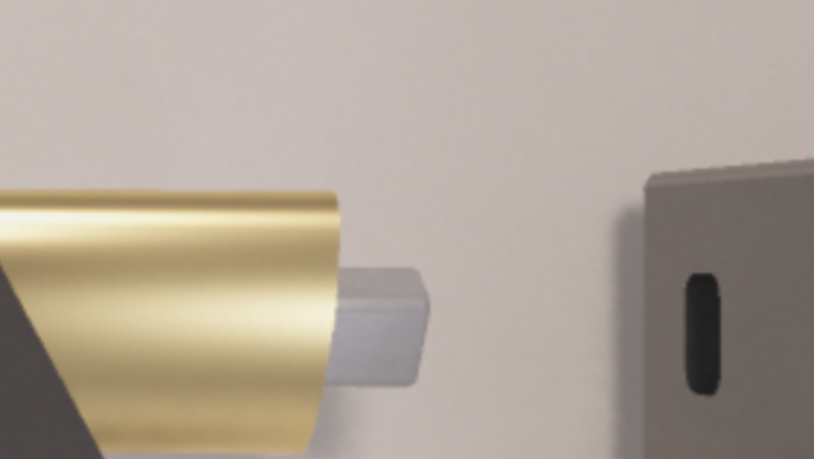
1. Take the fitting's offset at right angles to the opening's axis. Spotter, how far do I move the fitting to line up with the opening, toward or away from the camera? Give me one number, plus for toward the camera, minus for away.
-2.7 mm
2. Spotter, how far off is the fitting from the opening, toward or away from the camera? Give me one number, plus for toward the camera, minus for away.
+2.7 mm
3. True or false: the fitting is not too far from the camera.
True
